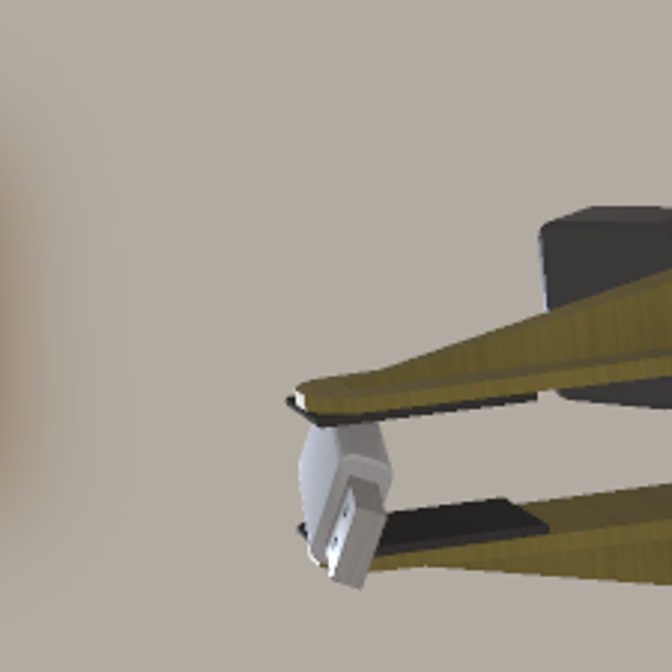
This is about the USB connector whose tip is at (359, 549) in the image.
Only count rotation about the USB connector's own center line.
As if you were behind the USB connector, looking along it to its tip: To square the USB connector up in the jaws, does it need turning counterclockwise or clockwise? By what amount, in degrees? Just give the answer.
22° clockwise
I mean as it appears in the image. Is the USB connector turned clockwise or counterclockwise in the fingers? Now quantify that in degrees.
22° clockwise
